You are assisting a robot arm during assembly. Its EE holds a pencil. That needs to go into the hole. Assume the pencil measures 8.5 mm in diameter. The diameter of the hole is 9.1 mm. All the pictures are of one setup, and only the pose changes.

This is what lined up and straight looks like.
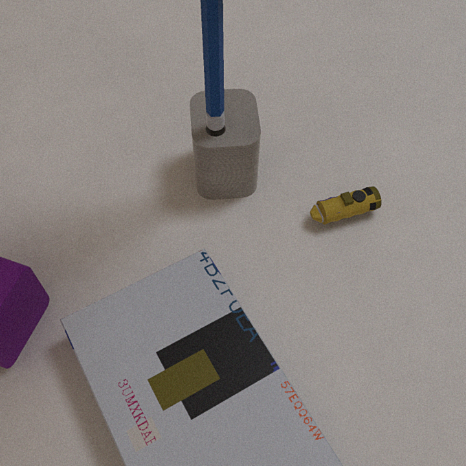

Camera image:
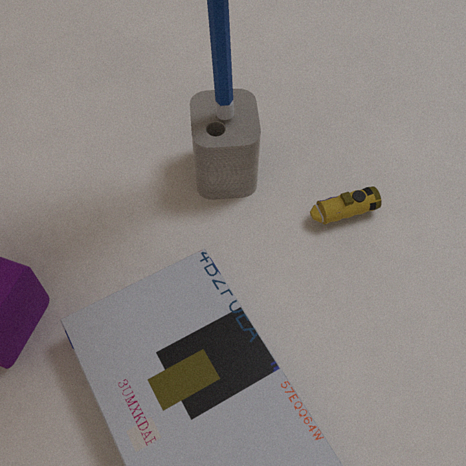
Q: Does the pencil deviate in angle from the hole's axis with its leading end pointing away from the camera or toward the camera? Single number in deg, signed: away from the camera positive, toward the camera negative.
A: -2
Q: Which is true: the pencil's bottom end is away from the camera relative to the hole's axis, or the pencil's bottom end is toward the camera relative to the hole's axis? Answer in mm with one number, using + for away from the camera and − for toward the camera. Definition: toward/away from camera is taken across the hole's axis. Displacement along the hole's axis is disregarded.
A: 7.1
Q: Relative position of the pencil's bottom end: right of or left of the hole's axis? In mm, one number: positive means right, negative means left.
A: 4.8
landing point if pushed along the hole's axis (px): (225, 117)
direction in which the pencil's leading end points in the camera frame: [0.04, 0.56, 0.83]

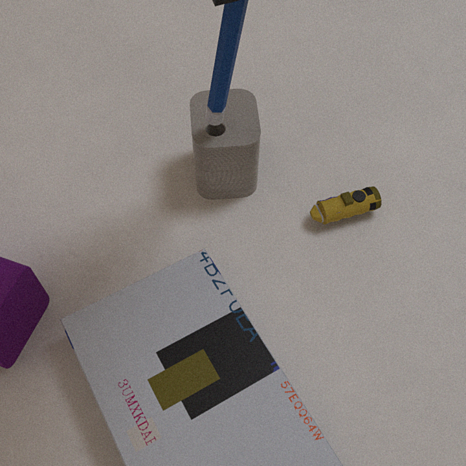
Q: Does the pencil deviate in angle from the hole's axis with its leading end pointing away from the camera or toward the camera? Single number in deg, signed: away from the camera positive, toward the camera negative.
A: 5
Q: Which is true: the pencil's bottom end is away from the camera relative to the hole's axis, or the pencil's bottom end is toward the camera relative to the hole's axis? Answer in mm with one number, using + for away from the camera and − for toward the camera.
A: -1.2
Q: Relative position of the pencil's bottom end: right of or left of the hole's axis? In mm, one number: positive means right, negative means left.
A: -0.7
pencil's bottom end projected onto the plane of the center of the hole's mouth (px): (214, 130)
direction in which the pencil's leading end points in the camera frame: [-0.15, 0.44, 0.88]

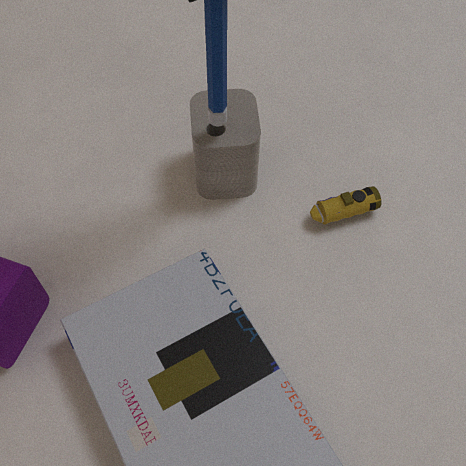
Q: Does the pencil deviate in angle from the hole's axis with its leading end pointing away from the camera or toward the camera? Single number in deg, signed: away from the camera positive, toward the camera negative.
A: 3
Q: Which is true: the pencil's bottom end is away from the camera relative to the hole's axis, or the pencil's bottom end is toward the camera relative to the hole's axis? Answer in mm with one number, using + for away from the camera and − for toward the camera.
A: -2.8
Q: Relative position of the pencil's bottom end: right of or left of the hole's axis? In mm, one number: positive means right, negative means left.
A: 1.1
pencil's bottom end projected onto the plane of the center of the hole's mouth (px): (218, 133)
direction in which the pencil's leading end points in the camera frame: [-0.01, 0.48, 0.88]

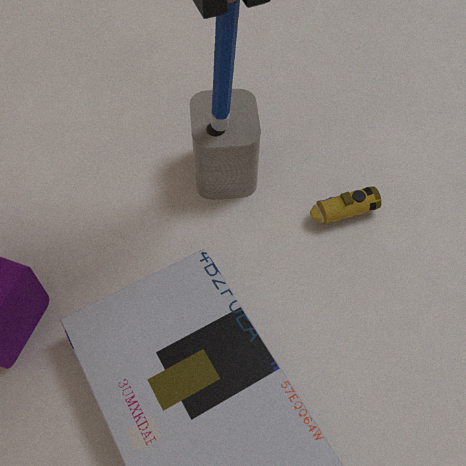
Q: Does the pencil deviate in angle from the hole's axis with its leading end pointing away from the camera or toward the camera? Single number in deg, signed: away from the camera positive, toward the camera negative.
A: 7
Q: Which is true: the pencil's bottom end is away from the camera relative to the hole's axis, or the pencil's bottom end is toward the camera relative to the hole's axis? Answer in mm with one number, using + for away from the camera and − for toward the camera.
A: 1.7
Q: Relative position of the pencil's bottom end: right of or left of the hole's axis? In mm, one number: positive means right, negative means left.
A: 2.0
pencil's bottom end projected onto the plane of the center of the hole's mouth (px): (219, 125)
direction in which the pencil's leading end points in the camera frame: [-0.06, 0.41, 0.91]

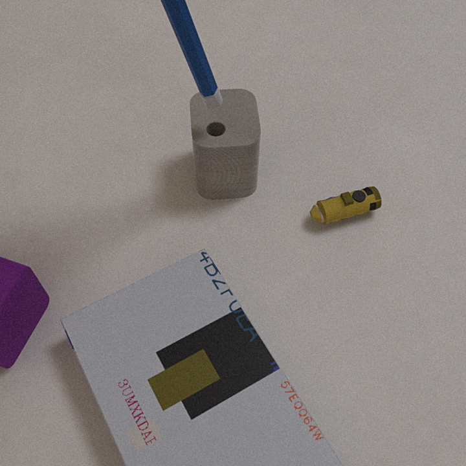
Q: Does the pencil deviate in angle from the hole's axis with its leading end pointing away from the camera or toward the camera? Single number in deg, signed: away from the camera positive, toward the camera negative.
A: 6
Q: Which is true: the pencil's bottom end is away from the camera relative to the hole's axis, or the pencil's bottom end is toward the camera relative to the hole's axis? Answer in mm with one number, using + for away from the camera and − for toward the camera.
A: 1.5
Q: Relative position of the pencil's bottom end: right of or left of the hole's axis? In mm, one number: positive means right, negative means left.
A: -0.4
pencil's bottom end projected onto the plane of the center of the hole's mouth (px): (214, 126)
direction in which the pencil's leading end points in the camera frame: [0.22, 0.42, 0.88]

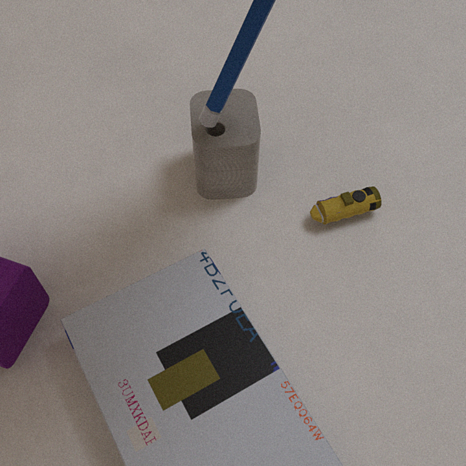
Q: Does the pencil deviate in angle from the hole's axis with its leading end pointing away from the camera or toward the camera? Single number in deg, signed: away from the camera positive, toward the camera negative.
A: -9
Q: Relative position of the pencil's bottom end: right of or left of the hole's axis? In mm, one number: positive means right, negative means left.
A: -4.2
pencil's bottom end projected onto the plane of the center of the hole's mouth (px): (207, 128)
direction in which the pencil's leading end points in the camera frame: [-0.39, 0.62, 0.68]

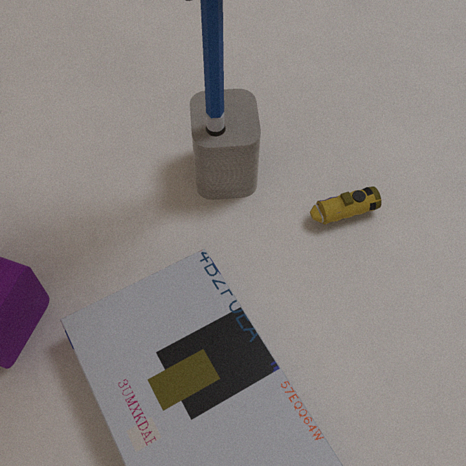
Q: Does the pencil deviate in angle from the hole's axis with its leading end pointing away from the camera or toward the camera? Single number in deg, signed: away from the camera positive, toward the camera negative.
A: 0
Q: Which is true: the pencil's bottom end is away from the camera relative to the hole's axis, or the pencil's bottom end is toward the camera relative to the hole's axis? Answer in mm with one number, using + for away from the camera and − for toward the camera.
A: 0.2
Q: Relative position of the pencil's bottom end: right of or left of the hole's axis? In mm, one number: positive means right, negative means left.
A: -0.1
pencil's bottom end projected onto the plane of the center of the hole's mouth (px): (215, 128)
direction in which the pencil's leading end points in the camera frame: [-0.01, 0.53, 0.85]
